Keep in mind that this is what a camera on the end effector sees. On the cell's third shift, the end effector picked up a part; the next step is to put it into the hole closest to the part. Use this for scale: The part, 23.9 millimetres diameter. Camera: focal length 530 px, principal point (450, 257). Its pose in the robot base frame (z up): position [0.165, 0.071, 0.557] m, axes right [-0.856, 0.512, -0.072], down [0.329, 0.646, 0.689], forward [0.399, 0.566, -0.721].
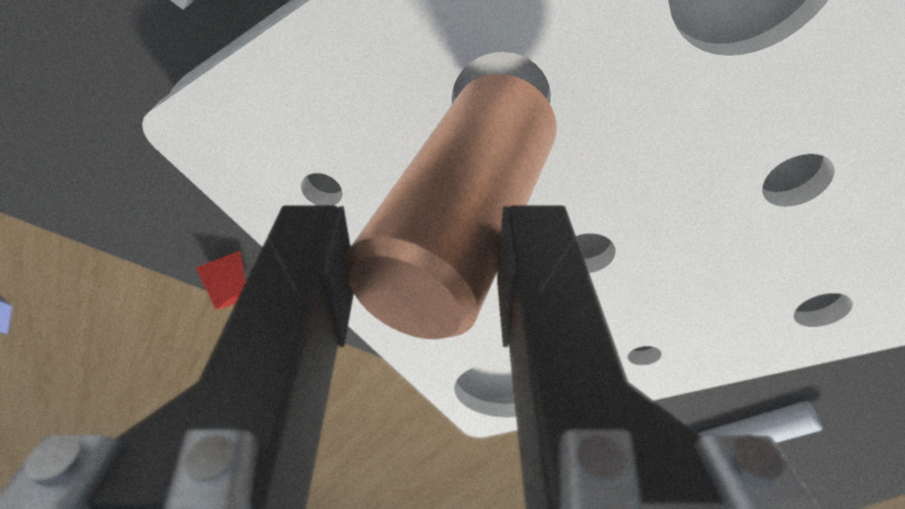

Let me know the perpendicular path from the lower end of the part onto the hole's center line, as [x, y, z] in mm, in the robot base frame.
[2.8, 2.3, 0.0]
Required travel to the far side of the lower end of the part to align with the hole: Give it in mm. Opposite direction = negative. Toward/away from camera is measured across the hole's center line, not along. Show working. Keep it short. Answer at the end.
Leading end at (506, 119), hole at (500, 100)
Gap along the axis ≈ 15.3 mm
Pushed straight in, it lands at (506, 88)
Its miss has a component of 12.3 px to the near side
Scale that way ≈ 3.75 px/mm
Offset = 12.3 / 3.75 = 3.3 mm
Final answer: +3.3
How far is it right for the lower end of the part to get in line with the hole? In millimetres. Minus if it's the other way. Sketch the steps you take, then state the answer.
Leading end at (506, 119), hole at (500, 100)
Gap along the axis ≈ 15.3 mm
Pushed straight in, it lands at (506, 88)
Its miss has a component of 5.8 px right
Scale that way ≈ 4.03 px/mm
Offset = 5.8 / 4.03 = 1.4 mm
Final answer: -1.4
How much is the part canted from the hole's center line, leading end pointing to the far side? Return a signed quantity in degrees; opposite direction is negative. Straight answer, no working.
-3
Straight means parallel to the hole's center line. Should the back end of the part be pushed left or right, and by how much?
Right, 18°
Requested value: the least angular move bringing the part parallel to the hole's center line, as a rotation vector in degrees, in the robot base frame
[-6, -17, 0]
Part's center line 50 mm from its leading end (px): (417, 277)
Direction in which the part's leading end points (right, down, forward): [0.37, -0.69, 0.62]
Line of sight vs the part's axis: 36°
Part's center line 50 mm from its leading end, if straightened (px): (508, 277)
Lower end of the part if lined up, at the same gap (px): (500, 132)
